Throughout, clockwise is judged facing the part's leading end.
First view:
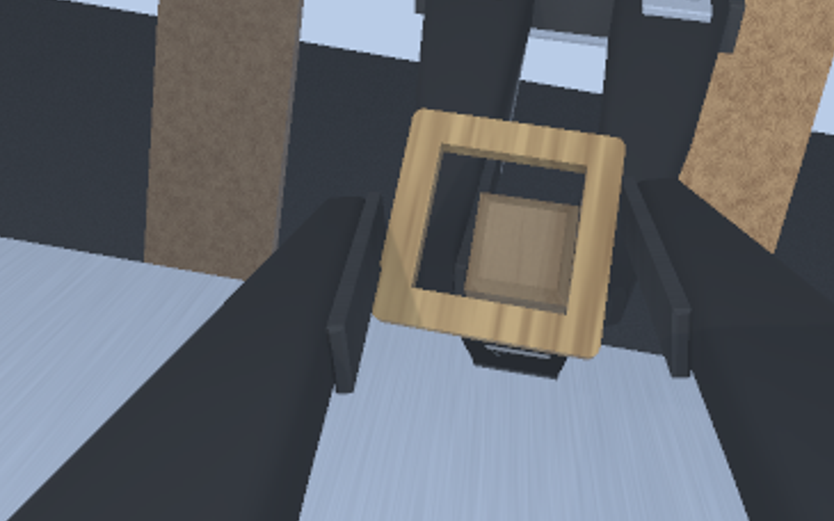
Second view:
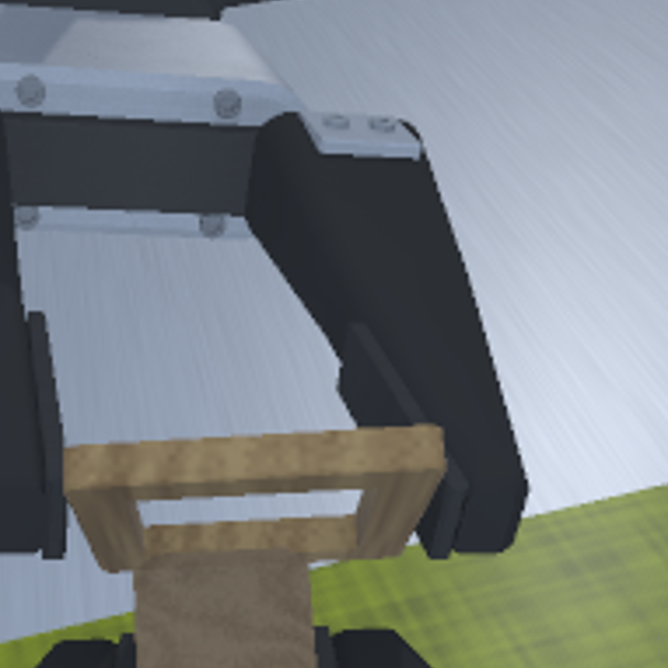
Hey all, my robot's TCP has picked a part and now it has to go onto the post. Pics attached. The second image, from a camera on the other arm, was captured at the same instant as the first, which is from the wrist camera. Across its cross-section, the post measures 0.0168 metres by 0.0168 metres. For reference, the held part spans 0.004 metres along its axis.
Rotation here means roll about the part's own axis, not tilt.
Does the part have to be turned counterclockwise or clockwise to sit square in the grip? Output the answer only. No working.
Clockwise
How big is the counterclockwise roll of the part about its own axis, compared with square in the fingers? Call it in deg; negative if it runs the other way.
12.9
